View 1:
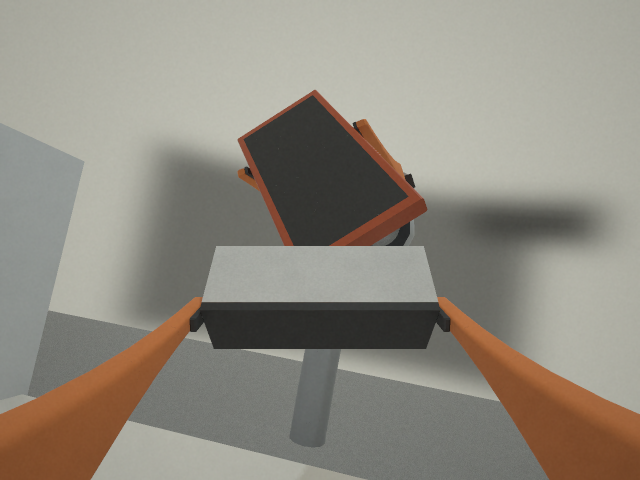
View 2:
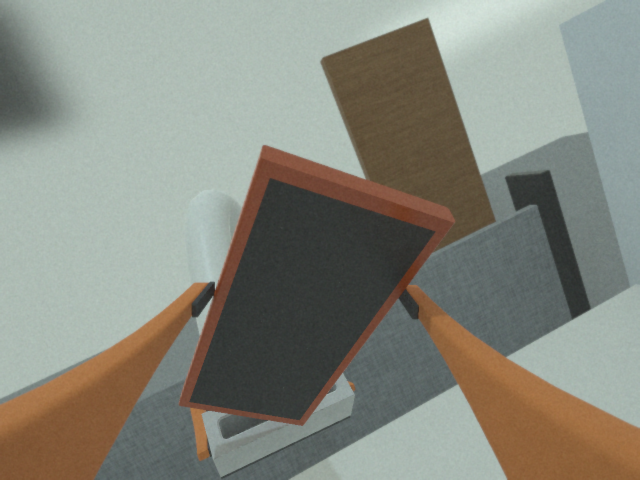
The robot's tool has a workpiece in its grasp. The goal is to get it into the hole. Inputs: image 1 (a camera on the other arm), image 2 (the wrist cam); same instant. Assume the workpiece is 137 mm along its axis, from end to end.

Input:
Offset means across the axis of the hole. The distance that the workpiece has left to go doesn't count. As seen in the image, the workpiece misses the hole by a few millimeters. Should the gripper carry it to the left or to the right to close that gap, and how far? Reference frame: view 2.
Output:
To the right, 18 mm
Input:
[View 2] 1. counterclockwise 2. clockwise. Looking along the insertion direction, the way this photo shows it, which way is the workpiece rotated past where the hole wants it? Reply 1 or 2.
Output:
2
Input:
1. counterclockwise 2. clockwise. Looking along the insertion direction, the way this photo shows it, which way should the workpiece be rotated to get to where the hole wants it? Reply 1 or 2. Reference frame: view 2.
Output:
1
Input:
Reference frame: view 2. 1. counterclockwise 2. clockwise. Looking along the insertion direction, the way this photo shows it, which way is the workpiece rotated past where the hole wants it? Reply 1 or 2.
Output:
2
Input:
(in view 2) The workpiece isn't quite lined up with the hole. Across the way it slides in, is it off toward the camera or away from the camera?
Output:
toward
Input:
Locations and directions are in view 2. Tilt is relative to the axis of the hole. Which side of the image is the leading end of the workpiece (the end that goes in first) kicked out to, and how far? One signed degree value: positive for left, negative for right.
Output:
20°
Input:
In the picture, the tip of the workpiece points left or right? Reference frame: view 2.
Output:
left
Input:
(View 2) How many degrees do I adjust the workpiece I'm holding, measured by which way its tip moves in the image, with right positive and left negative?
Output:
20°
